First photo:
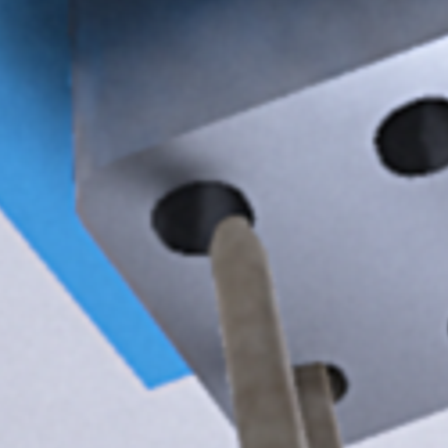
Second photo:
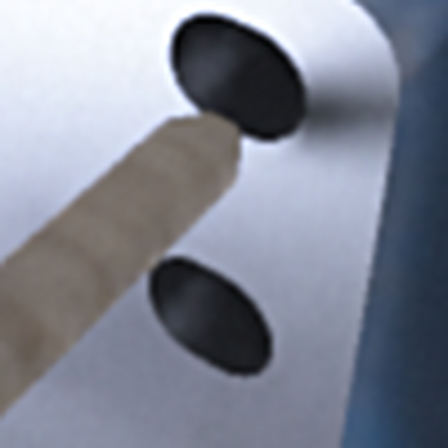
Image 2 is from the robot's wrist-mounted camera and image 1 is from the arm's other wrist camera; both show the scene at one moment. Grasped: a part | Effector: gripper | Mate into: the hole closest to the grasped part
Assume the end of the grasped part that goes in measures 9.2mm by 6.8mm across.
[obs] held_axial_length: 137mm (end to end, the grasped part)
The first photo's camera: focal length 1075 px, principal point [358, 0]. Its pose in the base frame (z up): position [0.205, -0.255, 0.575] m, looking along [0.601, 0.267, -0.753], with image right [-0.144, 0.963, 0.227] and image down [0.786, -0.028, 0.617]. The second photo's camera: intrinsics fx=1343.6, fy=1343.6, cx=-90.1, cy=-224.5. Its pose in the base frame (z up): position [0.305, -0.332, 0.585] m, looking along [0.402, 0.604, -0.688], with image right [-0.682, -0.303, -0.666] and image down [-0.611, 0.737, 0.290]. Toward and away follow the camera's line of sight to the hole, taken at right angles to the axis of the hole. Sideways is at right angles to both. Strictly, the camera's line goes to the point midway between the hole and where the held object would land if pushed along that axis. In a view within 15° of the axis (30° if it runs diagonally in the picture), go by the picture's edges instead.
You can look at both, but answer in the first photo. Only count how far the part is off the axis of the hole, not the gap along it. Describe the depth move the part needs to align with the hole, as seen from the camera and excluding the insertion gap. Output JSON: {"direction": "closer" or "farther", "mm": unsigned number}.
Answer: {"direction": "farther", "mm": 2}
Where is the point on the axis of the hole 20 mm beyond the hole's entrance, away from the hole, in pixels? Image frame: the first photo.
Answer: [223, 348]
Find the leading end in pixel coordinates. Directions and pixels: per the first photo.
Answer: [234, 230]
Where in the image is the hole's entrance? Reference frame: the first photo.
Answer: [203, 219]
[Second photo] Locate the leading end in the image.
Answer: [217, 134]
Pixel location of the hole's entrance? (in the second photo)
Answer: [235, 76]
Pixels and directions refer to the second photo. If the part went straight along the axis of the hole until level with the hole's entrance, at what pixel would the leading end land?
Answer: [239, 114]
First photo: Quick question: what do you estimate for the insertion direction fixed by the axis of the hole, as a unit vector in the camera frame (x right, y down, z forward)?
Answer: [-0.23, -0.62, 0.75]
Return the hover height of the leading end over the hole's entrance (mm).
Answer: 4 mm
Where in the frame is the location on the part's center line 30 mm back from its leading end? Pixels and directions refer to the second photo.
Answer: [36, 303]
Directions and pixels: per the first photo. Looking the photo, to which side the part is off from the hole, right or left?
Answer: Right
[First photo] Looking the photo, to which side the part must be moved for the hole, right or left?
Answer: Left
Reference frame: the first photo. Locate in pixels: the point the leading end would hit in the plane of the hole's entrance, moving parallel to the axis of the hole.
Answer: [230, 205]
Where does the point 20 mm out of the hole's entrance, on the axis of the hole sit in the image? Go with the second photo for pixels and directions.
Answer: [124, 175]
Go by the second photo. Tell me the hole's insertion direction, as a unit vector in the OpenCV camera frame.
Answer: [0.67, -0.29, 0.69]
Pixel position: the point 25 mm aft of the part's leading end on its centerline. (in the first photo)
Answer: [265, 403]
